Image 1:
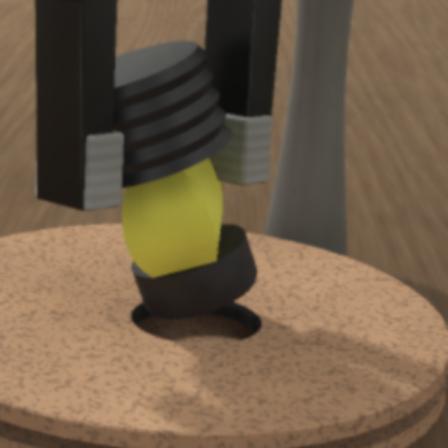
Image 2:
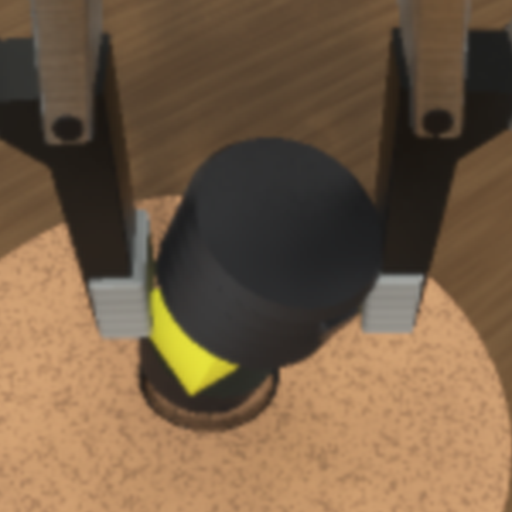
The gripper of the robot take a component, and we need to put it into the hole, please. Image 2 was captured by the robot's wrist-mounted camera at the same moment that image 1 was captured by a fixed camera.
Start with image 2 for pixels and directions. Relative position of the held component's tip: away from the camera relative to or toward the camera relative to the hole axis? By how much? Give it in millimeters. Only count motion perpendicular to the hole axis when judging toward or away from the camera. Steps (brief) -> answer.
Image 2: bottom at (200, 355), hole at (208, 373)
Image 1: bottom at (202, 291), hole at (196, 318)
Let g be the gap along the axis, d the offset away from image 2's camera, and s the offset to the right in image 2
s ≈ -1.6 mm
In image 2 it looks 3.5 mm out along the axis: 0.61 g + 0.79 d = 3.5
In image 1 it looks 6.1 mm out along the axis: 0.93 g - 0.24 d - 0.28 s = 6.1
Solving: g = 6.0 mm, d = -0.2 mm
Answer: toward, 0.2 mm

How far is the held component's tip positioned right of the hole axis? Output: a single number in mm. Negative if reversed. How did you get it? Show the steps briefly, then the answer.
Bottom at (200, 355), hole at (208, 373)
Gap along the axis ≈ 6.0 mm
Pushed straight in, it lands at (200, 373)
Its miss has a component of 8.0 px left
Scale that way ≈ 4.86 px/mm
Offset = 8.0 / 4.86 = 1.6 mm
Answer: -1.6

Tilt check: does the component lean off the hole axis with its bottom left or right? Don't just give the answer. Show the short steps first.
Bottom at (200, 355)
50 mm back along its center line: (283, 230)
If it were straight, that would be at (201, 166)
The difference has a component of 81.8 px right
At about 6.14 px/mm, that's 81.8 / 6.14 = 13.3 mm
Its upper end leans asin(13.3 / 50) = 15° that way, so its bottom points left
Answer: left

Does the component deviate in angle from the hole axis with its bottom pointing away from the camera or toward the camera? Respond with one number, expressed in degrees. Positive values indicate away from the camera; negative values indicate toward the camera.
14

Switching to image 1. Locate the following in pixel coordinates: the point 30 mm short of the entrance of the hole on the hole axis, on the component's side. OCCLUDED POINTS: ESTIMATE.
(203, 190)

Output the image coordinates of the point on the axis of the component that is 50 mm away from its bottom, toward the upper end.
(132, 83)

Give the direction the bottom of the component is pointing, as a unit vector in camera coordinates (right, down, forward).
[0.32, 0.91, 0.27]

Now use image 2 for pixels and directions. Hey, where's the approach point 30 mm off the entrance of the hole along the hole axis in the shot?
(210, 272)

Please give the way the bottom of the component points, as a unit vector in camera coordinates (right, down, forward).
[-0.29, 0.31, 0.90]

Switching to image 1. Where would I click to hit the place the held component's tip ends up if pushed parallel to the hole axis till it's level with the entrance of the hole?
(200, 316)
